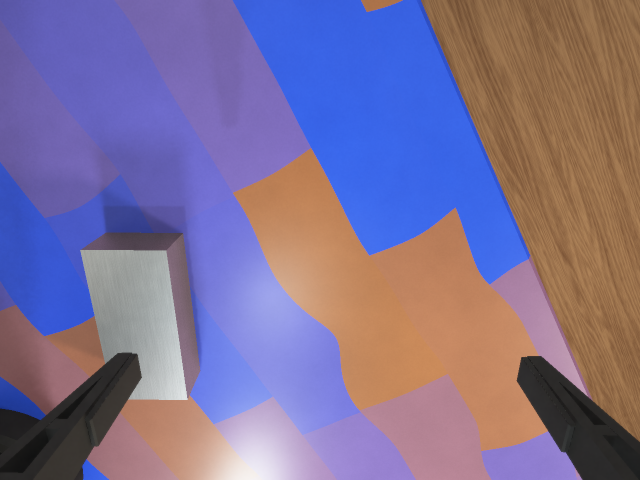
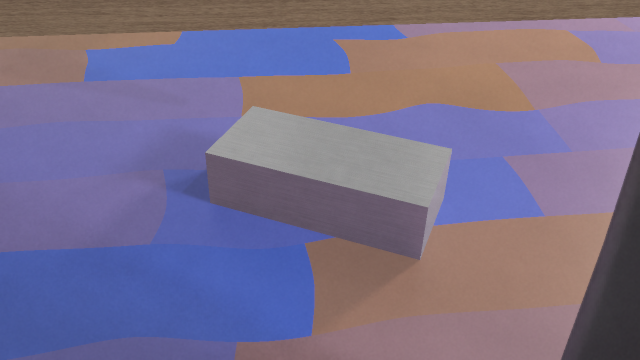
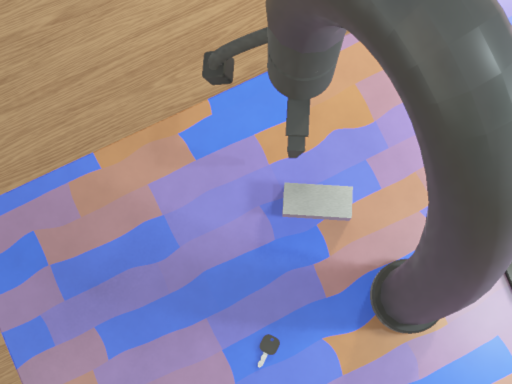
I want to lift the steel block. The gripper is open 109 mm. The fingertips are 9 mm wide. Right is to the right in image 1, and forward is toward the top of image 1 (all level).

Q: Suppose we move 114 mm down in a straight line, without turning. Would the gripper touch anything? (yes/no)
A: yes
